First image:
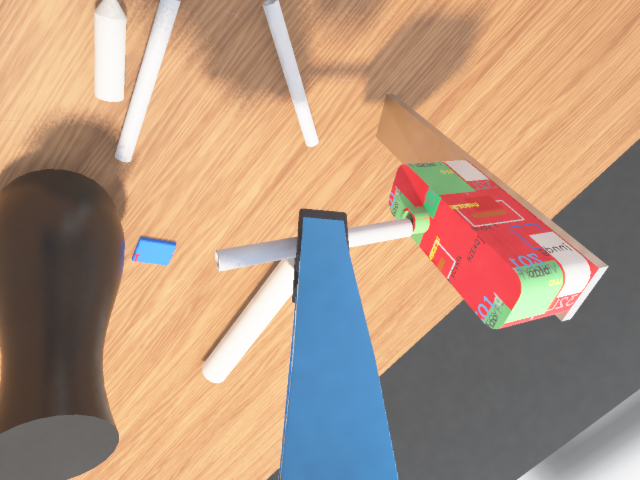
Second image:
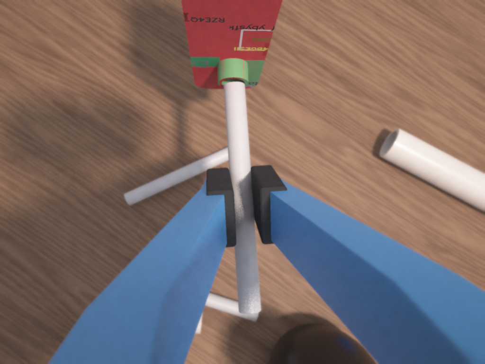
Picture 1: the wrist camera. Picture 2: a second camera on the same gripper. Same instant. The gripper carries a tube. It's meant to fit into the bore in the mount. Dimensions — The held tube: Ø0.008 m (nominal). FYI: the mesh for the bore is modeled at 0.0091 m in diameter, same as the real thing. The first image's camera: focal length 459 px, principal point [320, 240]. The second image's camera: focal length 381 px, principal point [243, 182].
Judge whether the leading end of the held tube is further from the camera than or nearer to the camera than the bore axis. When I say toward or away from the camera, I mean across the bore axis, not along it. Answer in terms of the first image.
Nearer

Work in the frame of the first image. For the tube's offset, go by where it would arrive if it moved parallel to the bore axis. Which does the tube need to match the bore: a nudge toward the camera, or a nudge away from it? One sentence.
It needs a nudge away from the camera.

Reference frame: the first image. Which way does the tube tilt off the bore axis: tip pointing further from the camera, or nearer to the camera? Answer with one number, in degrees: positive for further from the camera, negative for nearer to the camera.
-1.8

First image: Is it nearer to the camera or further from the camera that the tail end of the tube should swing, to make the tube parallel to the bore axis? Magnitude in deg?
1.8° nearer

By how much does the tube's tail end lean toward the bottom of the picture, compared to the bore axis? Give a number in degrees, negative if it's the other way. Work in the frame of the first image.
+2.2
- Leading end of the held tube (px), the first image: [407, 227]
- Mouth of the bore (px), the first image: [407, 221]
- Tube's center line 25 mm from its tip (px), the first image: [356, 236]
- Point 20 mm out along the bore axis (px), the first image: [368, 226]
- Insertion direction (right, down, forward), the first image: [0.91, -0.12, 0.39]
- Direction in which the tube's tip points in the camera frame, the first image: [0.92, -0.16, 0.36]
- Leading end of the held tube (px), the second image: [234, 85]
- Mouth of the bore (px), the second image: [233, 83]
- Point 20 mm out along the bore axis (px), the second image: [234, 133]
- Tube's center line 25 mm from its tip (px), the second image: [238, 150]
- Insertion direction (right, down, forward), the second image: [-0.02, -0.99, 0.10]
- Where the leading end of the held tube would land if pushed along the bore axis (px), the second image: [234, 79]
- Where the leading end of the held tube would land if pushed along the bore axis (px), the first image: [412, 226]
